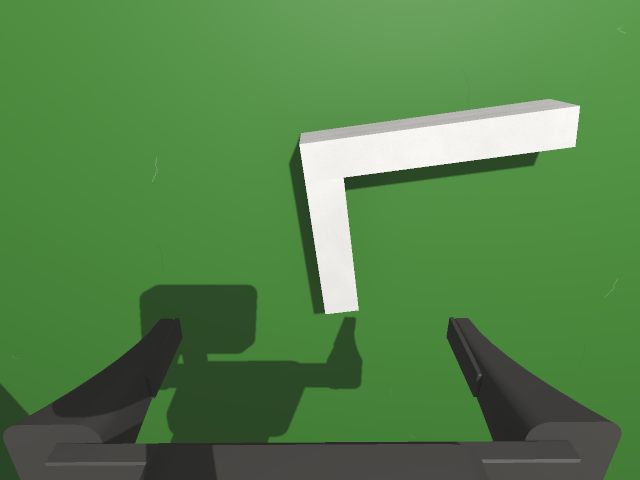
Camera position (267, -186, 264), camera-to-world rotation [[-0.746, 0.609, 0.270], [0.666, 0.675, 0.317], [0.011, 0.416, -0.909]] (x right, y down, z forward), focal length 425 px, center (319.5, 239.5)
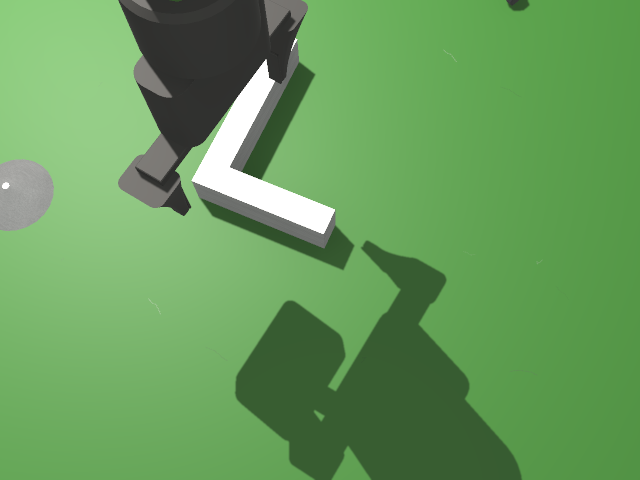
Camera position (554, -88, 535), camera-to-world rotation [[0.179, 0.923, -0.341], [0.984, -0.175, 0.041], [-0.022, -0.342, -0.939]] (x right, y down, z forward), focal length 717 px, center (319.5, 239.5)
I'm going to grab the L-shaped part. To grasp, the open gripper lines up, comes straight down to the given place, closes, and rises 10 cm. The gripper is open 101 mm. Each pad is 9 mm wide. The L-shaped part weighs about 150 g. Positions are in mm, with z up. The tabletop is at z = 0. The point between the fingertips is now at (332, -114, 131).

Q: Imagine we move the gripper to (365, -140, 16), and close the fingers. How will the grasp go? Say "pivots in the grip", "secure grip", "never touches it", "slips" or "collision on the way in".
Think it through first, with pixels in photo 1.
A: Open fingertips: (166, 220) and (327, 220)
Their height above the table: 16 mm
Way in: a finger hits the L-shaped part at (328, 223).
Answer: collision on the way in

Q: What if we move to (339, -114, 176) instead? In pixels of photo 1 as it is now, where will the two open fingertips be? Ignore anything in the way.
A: (121, 434) and (471, 432)

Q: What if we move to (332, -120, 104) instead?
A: (188, 280) and (421, 280)

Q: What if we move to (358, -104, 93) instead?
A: (183, 322) and (391, 322)
